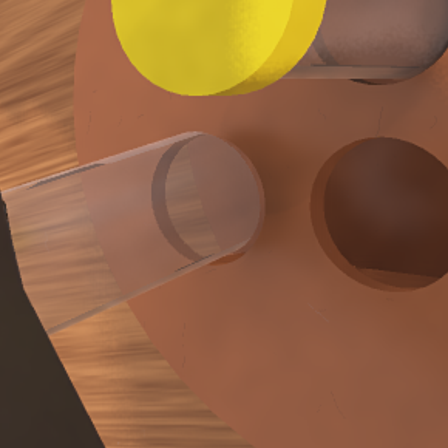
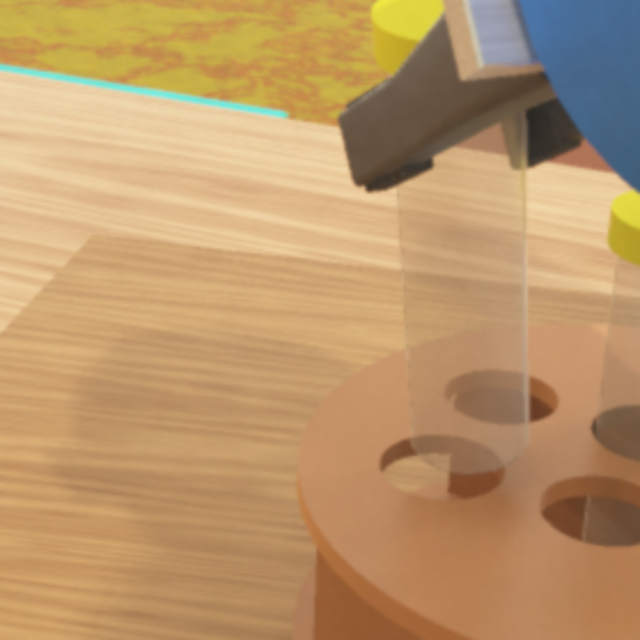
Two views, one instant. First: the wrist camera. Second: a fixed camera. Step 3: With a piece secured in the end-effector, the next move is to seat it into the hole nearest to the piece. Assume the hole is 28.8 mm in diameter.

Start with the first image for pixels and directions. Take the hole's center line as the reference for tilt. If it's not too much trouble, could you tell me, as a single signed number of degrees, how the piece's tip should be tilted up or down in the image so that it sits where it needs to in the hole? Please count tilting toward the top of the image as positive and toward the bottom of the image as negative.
-9.2°
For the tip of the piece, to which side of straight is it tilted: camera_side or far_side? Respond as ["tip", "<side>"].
["tip", "camera_side"]
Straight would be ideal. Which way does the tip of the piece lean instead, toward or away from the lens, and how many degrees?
Toward the lens, 4.1°
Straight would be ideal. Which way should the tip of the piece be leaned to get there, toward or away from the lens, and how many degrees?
Away from the lens, 4.1°
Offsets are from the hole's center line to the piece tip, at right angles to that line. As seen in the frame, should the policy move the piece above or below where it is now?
Below
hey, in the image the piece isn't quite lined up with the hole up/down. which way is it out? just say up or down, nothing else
up
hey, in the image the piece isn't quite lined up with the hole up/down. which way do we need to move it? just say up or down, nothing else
down
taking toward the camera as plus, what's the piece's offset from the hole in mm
+5.6 mm
